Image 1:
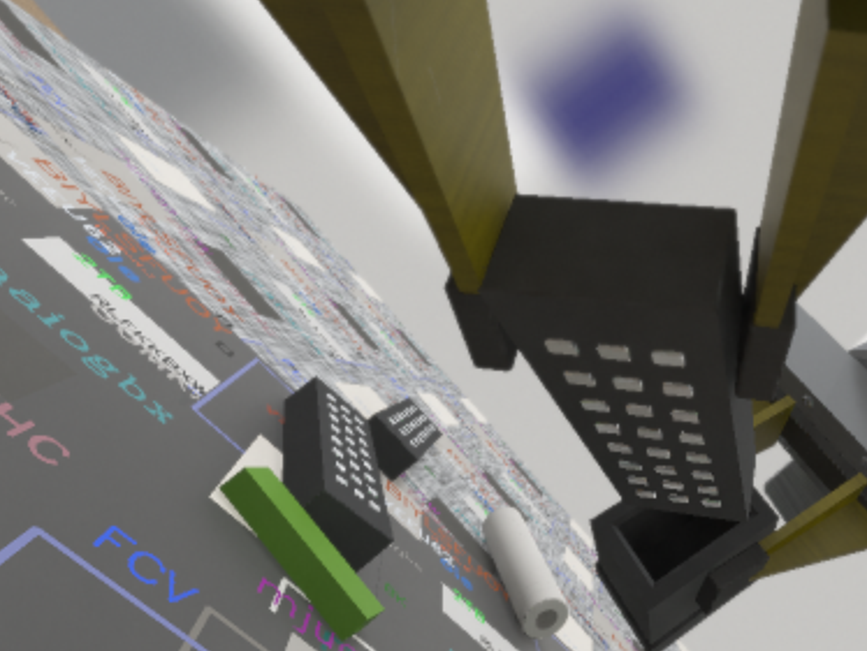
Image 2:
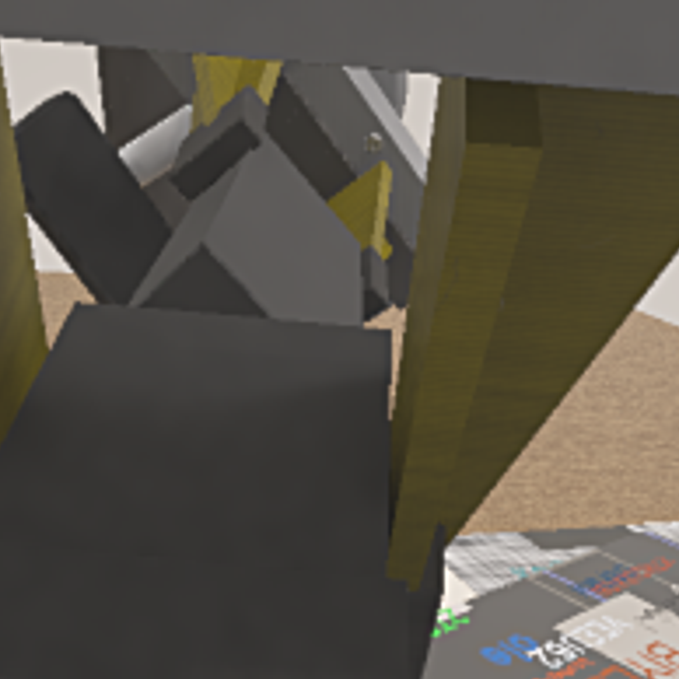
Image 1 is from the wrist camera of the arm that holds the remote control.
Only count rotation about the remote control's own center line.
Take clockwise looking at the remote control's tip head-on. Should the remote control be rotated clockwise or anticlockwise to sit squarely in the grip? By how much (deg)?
Clockwise, 4°

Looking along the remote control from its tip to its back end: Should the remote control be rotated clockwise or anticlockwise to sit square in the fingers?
Clockwise

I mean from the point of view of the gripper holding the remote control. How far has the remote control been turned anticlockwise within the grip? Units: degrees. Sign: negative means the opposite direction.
-4

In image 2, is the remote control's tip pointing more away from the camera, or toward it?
Toward

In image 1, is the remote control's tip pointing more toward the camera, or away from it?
Away

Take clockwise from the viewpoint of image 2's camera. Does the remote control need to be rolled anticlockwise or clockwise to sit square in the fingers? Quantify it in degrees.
Clockwise, 4°
